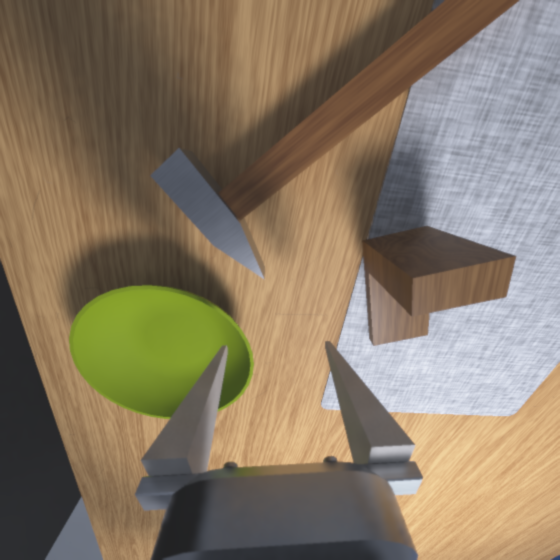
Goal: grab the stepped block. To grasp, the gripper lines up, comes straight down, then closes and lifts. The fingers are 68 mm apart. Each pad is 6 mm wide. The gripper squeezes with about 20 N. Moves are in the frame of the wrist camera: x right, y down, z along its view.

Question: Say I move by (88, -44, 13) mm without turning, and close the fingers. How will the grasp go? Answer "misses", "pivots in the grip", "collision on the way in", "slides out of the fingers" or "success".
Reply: collision on the way in

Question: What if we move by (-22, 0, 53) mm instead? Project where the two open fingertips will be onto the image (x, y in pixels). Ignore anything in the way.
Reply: (216, 330) and (289, 327)
